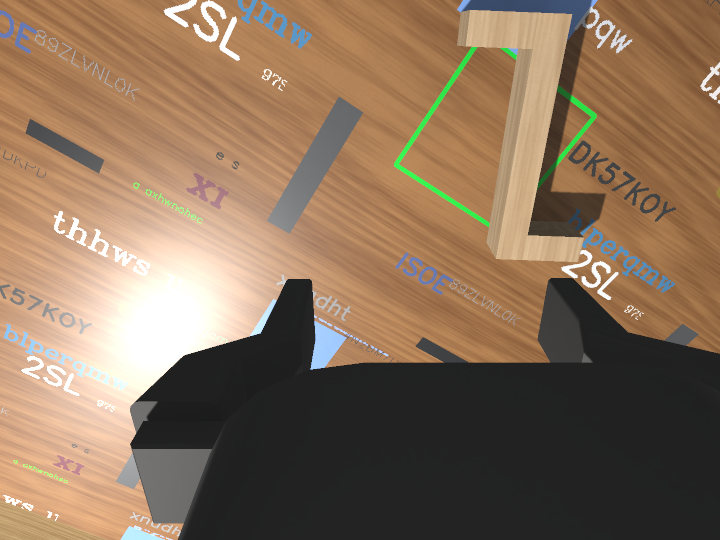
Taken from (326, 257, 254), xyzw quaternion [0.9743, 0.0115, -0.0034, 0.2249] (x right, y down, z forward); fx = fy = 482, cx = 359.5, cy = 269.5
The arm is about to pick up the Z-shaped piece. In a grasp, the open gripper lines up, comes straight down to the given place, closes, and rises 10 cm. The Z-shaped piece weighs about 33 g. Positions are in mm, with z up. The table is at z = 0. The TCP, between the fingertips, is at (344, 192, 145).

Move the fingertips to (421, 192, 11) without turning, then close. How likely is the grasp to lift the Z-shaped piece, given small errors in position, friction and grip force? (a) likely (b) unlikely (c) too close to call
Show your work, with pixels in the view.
Open fingertips: (490, 181) and (608, 180)
Their height above the table: 11 mm
Way in: clear.
The fingers overlap it by 11 mm from their tips.
Width at the pads: 15 mm
Once gripped, the pads press on it head-on.
Weight: about 33 g
Center of mass: (523, 145), 18 mm horizontally from the middle of where it's gripped
The pads can hold that.
Answer: a
